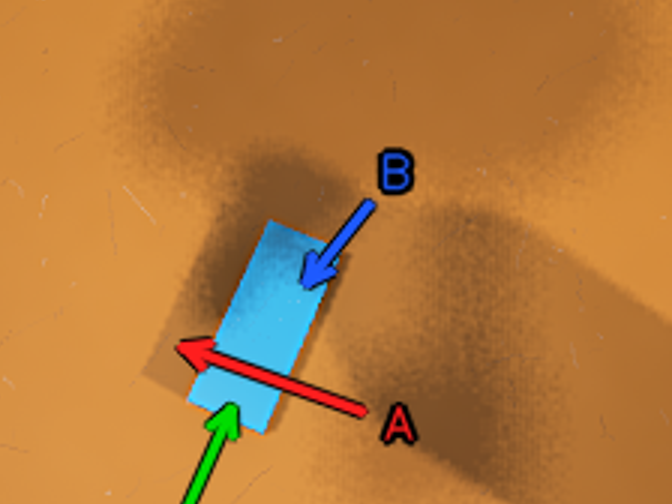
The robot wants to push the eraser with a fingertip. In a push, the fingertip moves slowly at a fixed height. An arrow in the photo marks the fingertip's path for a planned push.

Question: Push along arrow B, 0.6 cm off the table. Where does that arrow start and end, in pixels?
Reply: From (369, 204) to (307, 282)

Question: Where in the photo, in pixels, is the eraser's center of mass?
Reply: (266, 327)

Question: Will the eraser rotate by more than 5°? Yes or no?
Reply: No
